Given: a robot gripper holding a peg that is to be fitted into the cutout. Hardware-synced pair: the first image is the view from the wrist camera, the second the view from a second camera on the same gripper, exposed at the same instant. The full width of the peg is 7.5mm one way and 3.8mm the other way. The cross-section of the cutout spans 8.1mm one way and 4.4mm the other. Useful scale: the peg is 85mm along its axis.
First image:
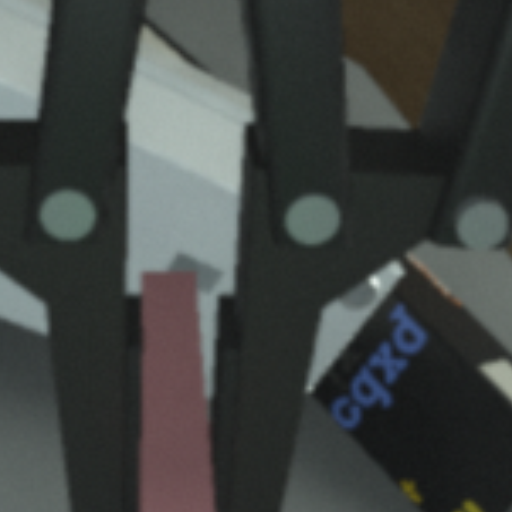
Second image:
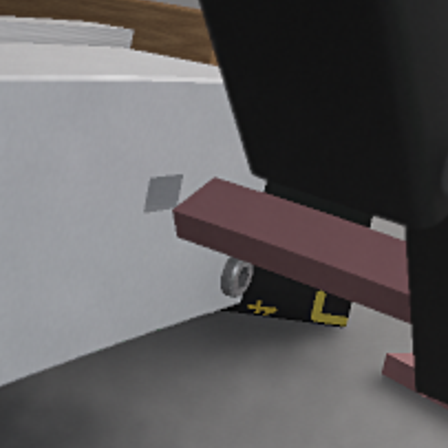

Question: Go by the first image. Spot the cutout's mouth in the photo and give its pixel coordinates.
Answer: (194, 273)
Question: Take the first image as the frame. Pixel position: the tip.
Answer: (167, 281)
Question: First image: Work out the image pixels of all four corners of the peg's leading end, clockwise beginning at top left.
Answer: (144, 272), (191, 273), (191, 291), (144, 290)
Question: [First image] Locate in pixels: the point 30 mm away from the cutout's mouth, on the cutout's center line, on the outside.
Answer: (239, 404)
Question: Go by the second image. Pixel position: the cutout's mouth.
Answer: (163, 193)
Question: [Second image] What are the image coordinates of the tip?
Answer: (192, 205)
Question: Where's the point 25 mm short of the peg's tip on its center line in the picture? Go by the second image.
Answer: (377, 270)
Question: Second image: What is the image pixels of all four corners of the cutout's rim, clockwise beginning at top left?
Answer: (150, 177), (183, 174), (176, 208), (143, 213)
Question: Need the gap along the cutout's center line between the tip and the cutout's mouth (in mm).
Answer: 8 mm
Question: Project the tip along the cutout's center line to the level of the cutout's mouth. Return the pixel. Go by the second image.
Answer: (136, 191)
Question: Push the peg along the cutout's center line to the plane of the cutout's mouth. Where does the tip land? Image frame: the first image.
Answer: (159, 252)
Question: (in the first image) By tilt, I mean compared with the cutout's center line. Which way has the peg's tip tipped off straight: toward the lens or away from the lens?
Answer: Away from the lens, by 6°.
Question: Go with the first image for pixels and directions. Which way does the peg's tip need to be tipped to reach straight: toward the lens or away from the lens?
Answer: Toward the lens, by 6°.
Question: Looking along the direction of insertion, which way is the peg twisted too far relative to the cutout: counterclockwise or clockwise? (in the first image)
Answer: counterclockwise
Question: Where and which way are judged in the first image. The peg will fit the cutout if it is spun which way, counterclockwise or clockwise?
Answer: clockwise
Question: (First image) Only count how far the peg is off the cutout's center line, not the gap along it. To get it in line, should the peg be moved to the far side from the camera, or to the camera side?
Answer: To the far side from the camera, 5 mm.
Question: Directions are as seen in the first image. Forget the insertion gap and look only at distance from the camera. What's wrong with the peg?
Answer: Too close to the camera.
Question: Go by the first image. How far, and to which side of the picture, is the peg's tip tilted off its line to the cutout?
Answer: 7° to the right
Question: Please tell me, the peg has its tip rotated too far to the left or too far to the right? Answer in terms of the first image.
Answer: Too far to the right.
